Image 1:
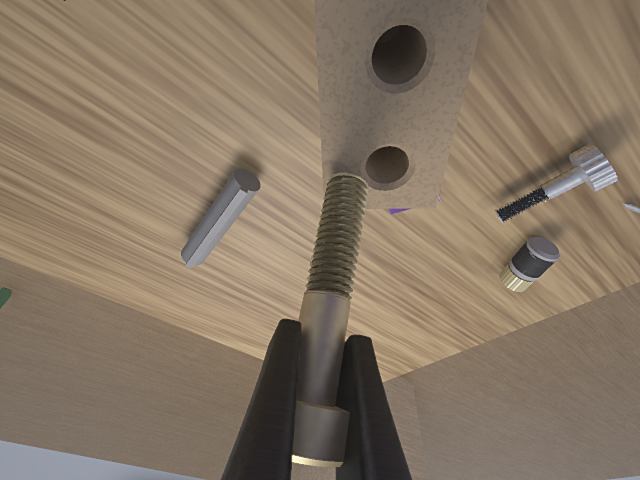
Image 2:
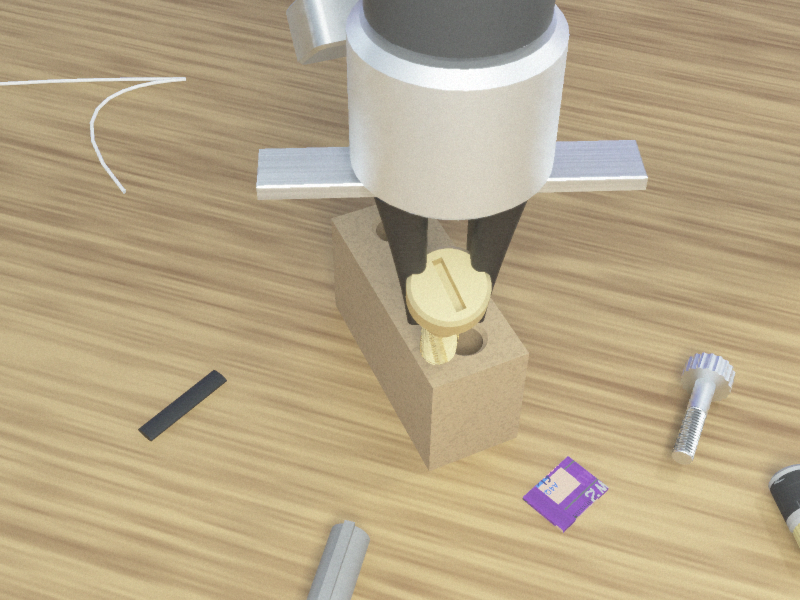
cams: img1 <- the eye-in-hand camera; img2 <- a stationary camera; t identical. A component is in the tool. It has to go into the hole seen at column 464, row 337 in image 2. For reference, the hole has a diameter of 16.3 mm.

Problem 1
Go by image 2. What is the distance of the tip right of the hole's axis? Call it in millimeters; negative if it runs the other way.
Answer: -11

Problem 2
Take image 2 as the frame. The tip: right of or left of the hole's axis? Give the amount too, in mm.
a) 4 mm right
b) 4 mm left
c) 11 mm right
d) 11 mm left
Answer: d

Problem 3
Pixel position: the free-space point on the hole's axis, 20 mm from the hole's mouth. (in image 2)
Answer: [466, 307]

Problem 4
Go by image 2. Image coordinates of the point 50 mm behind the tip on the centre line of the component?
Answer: [443, 314]

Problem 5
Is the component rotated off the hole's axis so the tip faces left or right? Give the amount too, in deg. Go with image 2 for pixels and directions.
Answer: Left, 2 degrees

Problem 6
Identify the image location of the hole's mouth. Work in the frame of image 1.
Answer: [387, 168]

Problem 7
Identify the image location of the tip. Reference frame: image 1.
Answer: [348, 183]

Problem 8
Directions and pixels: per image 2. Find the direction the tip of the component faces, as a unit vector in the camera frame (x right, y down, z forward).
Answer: [-0.02, 0.30, 0.95]

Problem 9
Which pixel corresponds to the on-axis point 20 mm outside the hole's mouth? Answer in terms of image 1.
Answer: [394, 201]

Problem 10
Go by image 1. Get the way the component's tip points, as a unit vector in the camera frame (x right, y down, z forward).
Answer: [0.19, -0.91, 0.37]

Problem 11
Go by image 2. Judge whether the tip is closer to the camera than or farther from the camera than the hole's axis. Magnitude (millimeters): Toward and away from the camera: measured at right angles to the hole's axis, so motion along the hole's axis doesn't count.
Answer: Closer, 10 mm

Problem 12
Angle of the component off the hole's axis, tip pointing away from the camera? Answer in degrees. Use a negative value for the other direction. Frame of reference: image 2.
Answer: +25

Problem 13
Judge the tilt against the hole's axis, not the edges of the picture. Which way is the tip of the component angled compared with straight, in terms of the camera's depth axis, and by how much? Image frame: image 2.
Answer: Away from the camera, 25°

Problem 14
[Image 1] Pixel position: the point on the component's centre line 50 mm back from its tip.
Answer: [324, 315]

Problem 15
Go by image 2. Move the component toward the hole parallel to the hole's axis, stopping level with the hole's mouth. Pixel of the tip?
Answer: [437, 354]

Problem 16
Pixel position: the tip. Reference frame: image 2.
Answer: [437, 347]

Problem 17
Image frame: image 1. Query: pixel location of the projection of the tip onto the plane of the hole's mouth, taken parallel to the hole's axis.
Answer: [347, 176]
